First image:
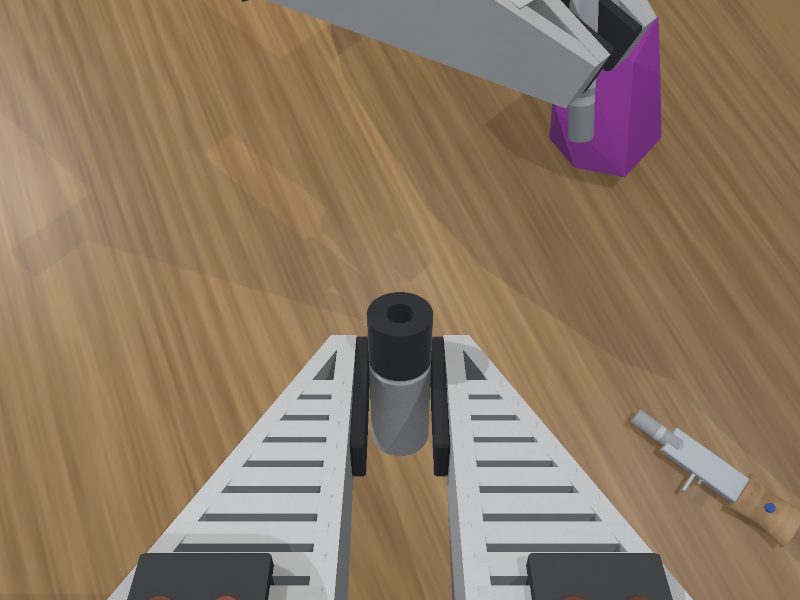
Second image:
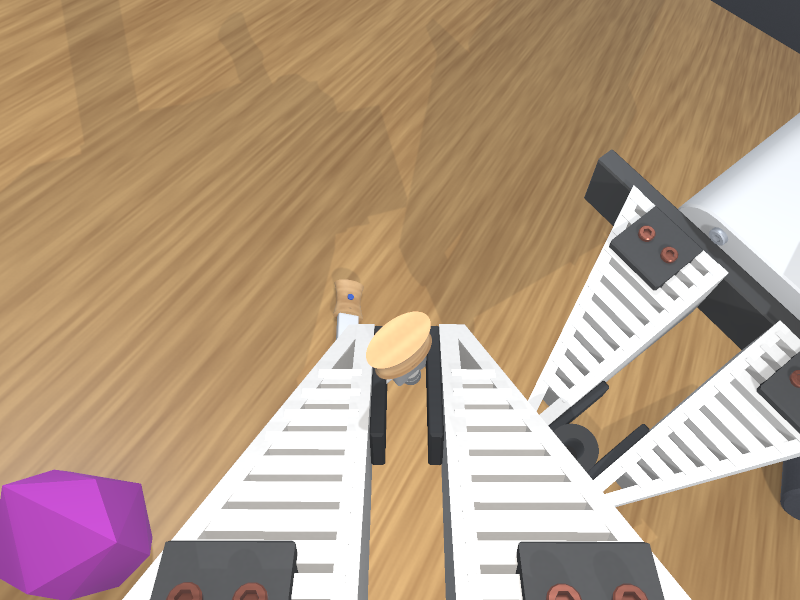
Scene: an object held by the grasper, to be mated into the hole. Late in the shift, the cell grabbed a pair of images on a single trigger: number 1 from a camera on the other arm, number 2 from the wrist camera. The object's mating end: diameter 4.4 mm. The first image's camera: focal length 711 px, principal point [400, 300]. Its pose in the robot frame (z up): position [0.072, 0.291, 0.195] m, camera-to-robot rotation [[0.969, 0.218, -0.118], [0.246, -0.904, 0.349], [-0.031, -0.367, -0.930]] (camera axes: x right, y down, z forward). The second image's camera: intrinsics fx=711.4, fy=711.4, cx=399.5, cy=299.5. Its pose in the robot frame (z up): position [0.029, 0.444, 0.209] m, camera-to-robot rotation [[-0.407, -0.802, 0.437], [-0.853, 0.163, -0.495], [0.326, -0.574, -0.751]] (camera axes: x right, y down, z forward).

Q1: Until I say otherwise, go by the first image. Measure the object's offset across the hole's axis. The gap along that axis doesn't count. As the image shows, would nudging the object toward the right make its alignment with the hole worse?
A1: Yes

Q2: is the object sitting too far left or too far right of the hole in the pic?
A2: too far right

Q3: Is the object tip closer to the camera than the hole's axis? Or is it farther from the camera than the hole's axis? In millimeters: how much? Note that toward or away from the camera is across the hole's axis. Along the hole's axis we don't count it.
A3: farther, 26 mm

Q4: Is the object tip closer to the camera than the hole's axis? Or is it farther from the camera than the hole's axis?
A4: farther

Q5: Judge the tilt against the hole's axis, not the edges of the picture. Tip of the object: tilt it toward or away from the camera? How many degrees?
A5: Away, 4°

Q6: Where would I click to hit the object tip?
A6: [580, 137]

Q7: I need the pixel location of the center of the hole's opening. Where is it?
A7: [400, 313]

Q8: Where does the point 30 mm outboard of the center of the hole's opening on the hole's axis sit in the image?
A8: [400, 163]

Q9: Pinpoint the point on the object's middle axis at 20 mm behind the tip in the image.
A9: [583, 21]

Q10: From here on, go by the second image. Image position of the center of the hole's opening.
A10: [573, 448]

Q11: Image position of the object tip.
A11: [410, 374]

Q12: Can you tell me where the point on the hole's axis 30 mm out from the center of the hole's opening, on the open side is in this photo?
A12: [598, 422]

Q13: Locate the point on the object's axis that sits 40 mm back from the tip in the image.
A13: [400, 346]

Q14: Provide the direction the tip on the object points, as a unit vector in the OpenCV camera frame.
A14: [0.06, 0.22, 0.97]

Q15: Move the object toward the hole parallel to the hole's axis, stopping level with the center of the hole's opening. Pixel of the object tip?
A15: [415, 399]

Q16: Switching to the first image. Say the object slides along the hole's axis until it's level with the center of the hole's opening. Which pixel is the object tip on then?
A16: [561, 241]

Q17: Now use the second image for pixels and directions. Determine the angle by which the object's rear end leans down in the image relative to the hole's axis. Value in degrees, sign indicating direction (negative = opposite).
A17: 9

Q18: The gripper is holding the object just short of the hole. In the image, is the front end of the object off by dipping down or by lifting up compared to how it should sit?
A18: up

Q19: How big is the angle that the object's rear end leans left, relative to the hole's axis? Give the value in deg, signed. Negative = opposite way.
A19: 0

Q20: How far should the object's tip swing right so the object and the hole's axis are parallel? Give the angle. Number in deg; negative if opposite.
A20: 0
